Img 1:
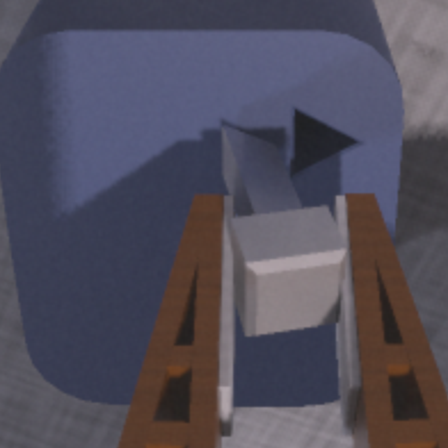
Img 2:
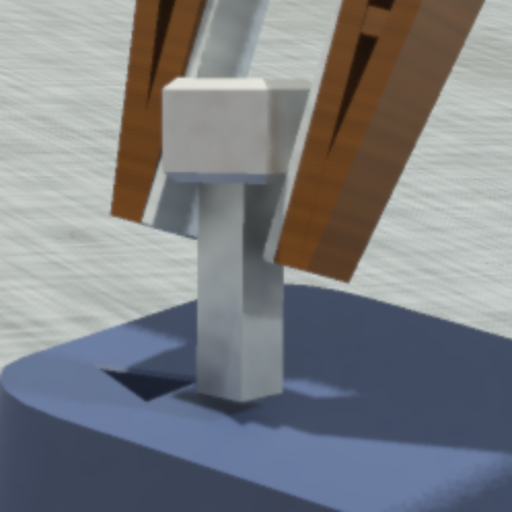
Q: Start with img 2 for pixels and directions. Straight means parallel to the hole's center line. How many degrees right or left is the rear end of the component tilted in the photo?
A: 9° left.
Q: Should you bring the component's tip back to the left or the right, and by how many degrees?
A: The left, 9°
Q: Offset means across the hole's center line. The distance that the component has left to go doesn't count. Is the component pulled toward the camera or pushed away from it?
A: pulled
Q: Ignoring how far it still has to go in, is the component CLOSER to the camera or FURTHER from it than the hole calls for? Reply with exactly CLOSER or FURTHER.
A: CLOSER
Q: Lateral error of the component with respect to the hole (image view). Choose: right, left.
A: Right
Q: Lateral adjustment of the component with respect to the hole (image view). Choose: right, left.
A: Left
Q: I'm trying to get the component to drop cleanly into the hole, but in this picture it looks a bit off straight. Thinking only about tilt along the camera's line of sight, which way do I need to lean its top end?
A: Toward the camera
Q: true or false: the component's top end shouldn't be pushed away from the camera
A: true
